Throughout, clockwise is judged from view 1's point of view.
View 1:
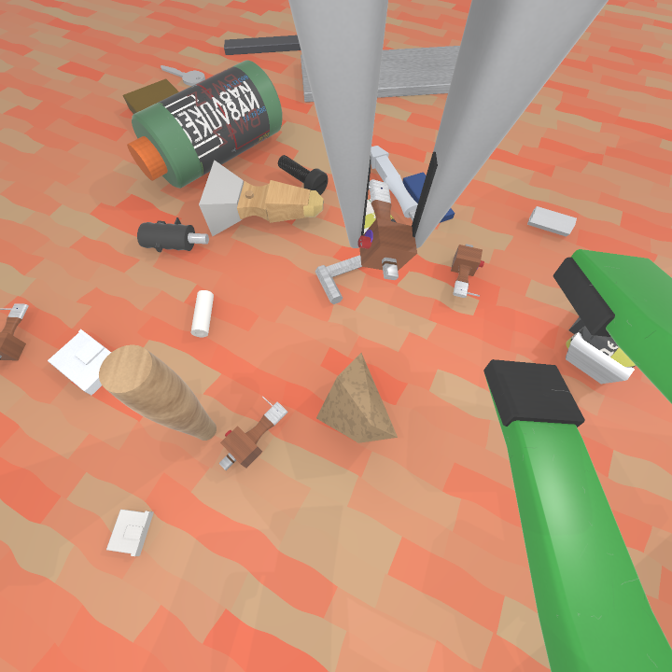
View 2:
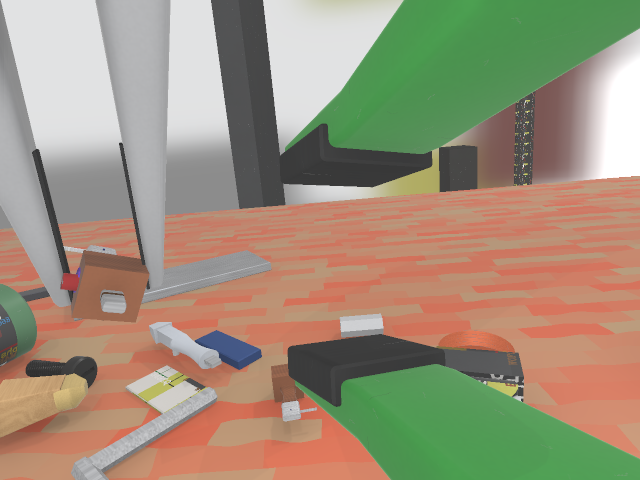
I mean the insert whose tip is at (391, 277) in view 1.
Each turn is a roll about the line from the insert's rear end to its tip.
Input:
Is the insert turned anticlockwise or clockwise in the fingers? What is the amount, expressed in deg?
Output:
Clockwise, 24 degrees

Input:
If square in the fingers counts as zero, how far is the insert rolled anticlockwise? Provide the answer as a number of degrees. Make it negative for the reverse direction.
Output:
-24
